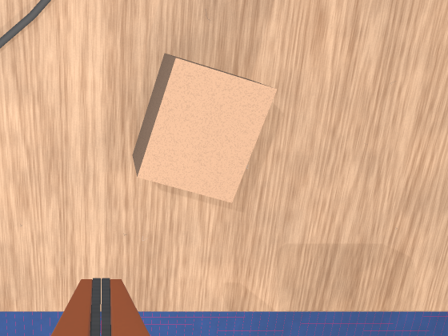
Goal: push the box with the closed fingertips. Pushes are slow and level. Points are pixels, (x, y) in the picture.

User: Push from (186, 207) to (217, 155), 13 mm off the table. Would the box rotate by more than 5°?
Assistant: Yes
